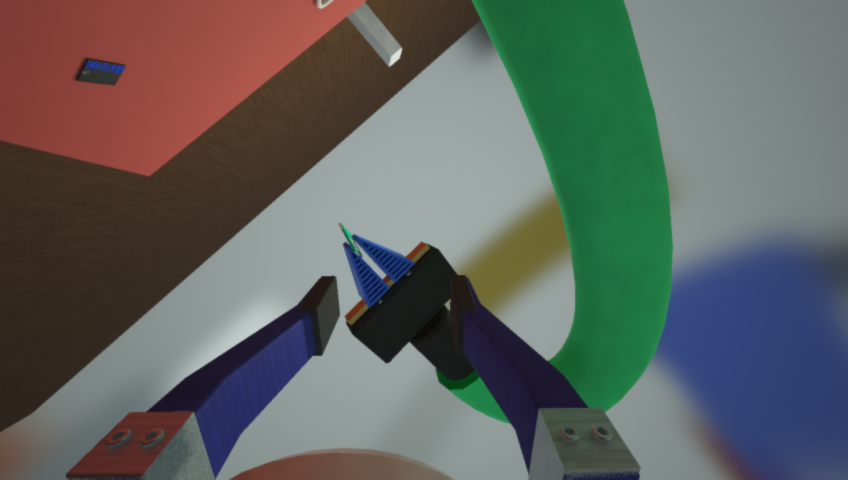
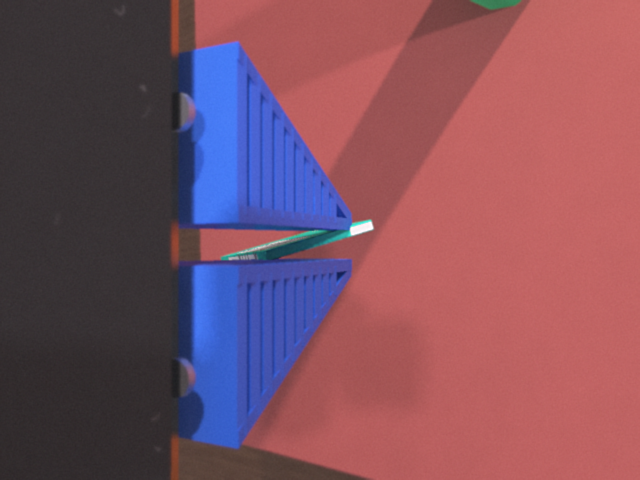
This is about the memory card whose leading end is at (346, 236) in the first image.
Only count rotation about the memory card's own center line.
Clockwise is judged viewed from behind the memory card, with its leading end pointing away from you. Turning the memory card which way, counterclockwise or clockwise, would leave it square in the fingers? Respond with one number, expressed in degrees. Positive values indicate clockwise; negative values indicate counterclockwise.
15
